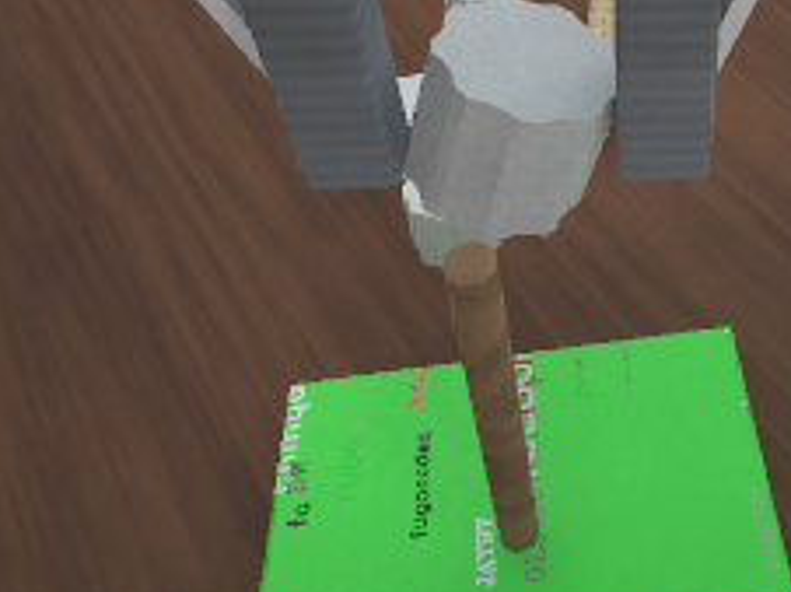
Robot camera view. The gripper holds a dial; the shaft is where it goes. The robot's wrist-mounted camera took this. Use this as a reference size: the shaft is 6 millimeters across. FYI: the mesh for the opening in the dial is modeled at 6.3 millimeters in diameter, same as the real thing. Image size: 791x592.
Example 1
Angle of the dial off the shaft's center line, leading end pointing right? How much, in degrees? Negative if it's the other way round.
-18
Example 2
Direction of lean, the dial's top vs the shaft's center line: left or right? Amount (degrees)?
Right, 18°
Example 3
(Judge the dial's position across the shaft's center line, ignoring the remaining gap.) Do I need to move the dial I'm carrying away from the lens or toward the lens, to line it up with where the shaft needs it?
I need to move it away from the lens.
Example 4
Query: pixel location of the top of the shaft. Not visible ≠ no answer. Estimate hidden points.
[469, 259]
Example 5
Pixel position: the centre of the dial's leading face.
[493, 173]
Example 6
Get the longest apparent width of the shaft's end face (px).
44 px
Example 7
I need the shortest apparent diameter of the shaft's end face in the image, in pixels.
32 px
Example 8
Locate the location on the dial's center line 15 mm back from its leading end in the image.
[530, 59]
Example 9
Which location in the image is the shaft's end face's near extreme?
[471, 275]
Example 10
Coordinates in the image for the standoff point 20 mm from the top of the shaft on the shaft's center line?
[444, 125]
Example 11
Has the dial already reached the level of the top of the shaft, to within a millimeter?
No
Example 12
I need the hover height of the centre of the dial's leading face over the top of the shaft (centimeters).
1.42 cm
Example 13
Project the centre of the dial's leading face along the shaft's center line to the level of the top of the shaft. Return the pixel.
[507, 264]
